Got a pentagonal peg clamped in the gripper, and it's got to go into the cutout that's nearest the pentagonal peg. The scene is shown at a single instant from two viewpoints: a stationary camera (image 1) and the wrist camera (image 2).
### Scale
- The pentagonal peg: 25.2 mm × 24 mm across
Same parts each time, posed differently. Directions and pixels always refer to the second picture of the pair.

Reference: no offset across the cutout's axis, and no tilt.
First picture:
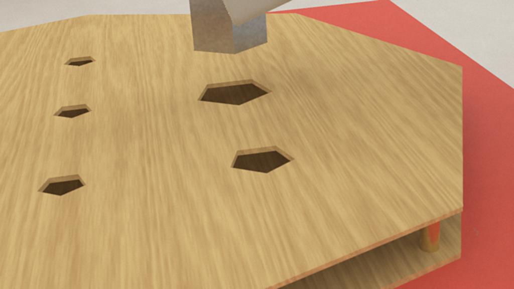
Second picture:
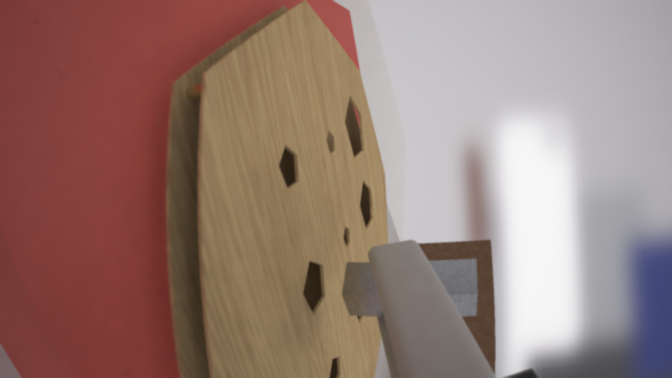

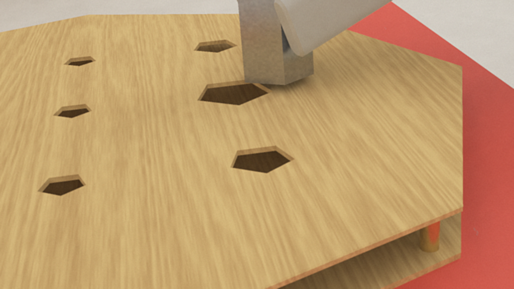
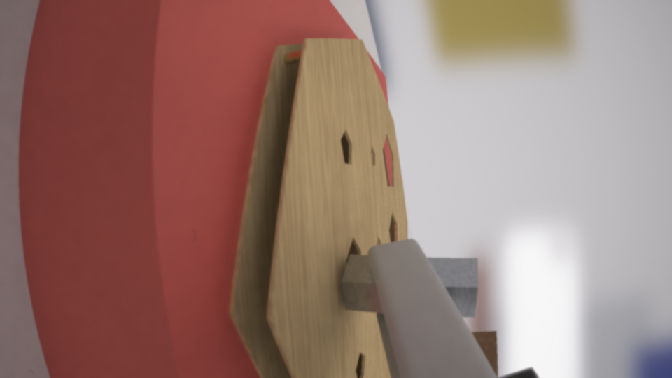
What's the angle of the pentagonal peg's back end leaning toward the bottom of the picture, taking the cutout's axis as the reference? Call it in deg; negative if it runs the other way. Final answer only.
3.4
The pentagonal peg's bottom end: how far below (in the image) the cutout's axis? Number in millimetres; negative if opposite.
8.7
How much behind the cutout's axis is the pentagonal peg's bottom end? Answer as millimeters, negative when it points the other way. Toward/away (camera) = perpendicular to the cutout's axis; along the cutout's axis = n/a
-15.2
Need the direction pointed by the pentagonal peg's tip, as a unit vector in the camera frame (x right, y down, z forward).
[-0.94, 0.01, 0.33]

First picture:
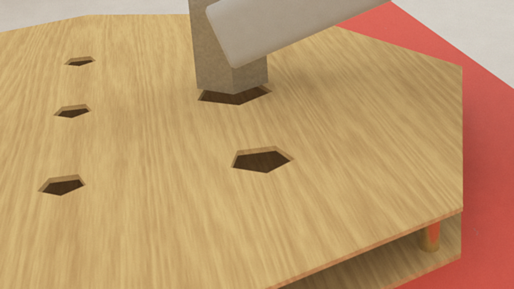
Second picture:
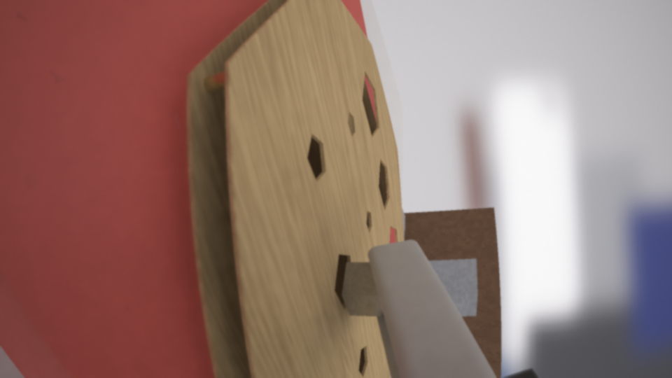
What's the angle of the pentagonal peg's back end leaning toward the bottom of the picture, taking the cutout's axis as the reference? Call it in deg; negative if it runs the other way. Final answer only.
0.0
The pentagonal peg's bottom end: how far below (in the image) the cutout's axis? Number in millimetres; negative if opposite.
3.5
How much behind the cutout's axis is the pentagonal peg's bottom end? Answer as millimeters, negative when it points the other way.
2.3
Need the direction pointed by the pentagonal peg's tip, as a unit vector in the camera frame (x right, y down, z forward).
[-0.94, 0.07, 0.33]

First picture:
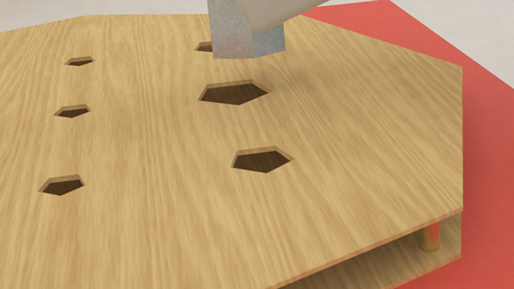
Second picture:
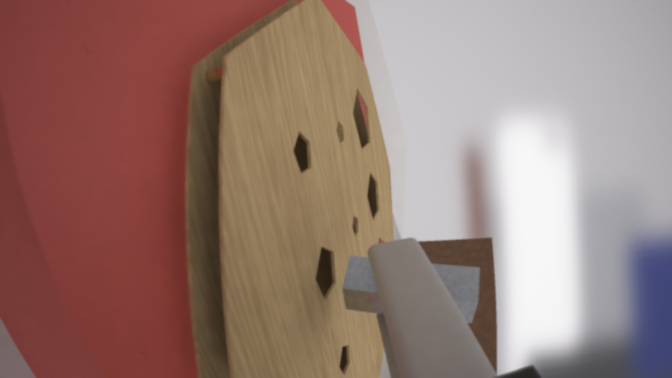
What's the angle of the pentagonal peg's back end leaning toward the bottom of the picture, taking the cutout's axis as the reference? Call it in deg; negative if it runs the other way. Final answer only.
6.7
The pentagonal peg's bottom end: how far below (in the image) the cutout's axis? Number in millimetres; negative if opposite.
3.8
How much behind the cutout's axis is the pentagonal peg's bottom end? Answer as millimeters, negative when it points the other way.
-5.1
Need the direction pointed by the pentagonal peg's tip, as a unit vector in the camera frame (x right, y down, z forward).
[-0.96, -0.06, 0.28]

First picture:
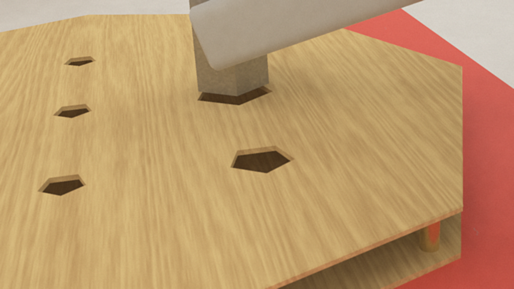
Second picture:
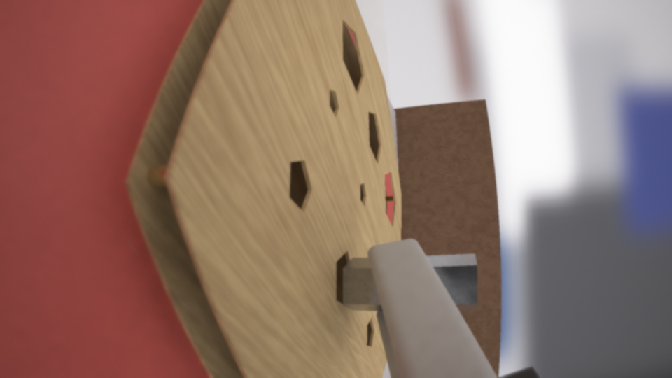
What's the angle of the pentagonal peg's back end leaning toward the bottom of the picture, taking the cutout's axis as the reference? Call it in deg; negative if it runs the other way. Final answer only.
0.0
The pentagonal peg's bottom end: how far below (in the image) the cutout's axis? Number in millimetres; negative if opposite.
2.3
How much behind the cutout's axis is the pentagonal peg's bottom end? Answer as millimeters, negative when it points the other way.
3.1
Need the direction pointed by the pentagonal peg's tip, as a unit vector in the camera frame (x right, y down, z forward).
[-0.94, 0.07, 0.33]
